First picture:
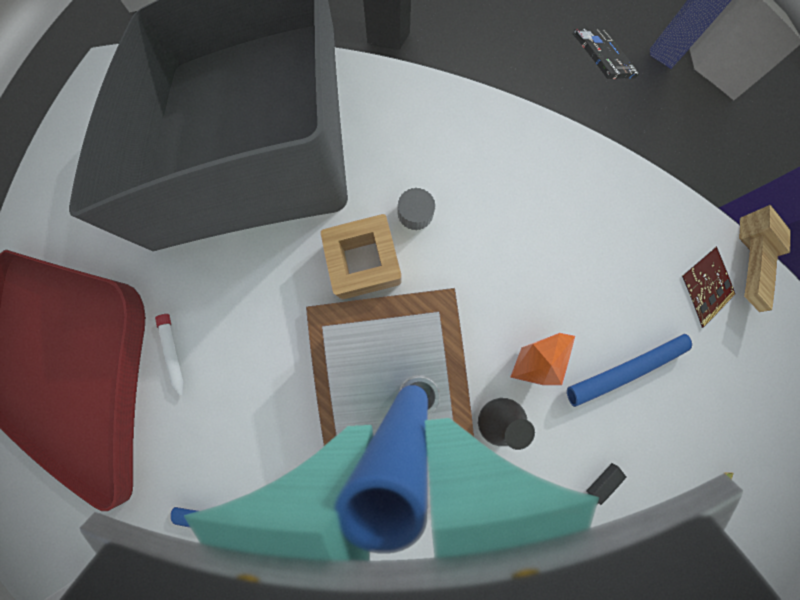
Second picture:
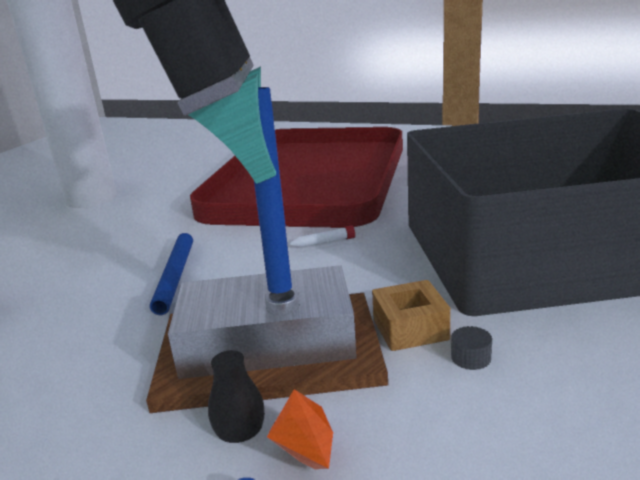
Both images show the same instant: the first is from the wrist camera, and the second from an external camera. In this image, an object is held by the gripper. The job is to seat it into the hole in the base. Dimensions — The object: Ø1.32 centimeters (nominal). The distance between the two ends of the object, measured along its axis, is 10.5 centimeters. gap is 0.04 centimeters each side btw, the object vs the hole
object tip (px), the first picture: (411, 400)
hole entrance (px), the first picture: (419, 397)
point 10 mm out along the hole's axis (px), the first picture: (420, 400)
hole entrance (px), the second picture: (281, 294)
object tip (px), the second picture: (279, 287)
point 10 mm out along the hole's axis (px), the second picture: (279, 278)
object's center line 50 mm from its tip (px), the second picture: (269, 198)
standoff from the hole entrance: 2.4 mm
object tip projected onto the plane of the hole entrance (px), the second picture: (280, 291)
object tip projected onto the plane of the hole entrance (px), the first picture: (411, 399)
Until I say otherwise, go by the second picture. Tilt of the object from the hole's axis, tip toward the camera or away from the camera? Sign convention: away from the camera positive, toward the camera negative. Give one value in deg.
-5
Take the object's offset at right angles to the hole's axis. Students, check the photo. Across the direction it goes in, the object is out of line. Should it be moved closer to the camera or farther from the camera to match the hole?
Closer
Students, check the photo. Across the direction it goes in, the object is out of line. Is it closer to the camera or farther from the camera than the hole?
Farther
